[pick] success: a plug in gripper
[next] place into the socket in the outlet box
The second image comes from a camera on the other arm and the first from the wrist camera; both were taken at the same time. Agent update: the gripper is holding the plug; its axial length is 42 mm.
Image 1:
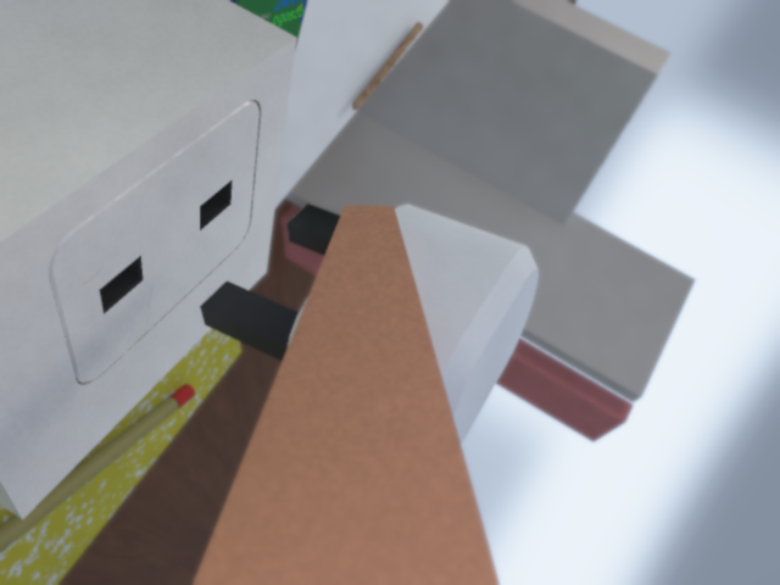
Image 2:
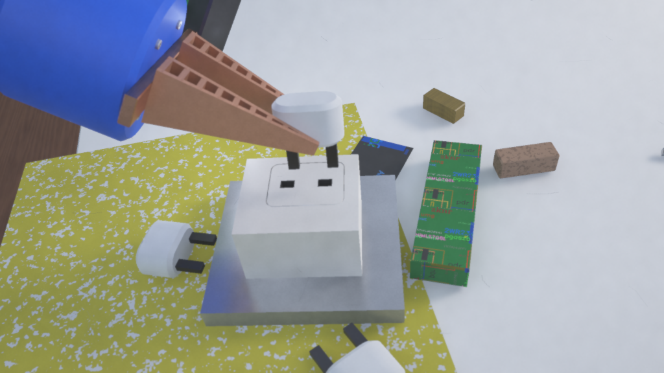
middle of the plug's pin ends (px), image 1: [257, 259]

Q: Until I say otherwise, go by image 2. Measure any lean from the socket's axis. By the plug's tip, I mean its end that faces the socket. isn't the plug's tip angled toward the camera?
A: yes

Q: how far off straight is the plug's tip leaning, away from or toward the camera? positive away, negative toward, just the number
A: -13.5°
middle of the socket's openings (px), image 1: [172, 242]
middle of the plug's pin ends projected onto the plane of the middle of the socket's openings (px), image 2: [316, 182]
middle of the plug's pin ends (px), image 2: [313, 167]
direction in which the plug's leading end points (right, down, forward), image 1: [-0.87, -0.36, 0.33]
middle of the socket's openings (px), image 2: [306, 183]
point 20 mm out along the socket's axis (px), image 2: [302, 157]
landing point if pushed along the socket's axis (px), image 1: [196, 221]
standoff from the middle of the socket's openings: 12.3 mm
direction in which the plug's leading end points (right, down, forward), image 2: [0.08, 0.85, 0.52]
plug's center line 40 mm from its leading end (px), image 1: [484, 354]

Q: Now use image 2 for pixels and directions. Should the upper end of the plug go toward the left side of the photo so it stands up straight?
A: Yes

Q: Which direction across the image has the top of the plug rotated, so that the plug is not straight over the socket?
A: Right
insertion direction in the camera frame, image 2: [0.08, 0.70, 0.70]
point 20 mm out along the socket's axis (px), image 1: [275, 306]

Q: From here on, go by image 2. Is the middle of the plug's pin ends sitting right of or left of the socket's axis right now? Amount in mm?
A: right, 5.7 mm

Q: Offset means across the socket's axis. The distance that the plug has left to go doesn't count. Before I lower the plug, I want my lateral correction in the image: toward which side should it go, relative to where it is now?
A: The left.

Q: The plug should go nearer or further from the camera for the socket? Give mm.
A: Further, 0.8 mm.

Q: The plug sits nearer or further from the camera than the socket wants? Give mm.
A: Nearer, 0.8 mm.
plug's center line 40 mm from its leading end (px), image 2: [306, 101]

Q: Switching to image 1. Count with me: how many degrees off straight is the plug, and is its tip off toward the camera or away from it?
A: 11.6 degrees, away from the camera.

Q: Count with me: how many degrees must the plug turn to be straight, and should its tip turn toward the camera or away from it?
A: 11.6 degrees, toward the camera.
